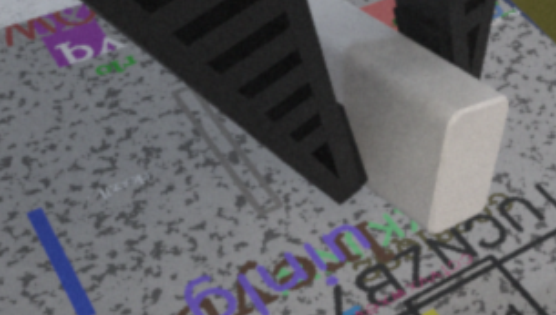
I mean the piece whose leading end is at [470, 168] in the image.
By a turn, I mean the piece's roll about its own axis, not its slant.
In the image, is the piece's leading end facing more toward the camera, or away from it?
Toward

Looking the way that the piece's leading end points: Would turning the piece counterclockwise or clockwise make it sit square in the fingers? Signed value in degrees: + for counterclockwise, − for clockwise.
-24

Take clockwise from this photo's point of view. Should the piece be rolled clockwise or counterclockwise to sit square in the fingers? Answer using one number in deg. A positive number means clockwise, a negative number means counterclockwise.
-24

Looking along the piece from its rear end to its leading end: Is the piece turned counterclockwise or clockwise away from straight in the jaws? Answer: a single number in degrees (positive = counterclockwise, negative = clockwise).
24
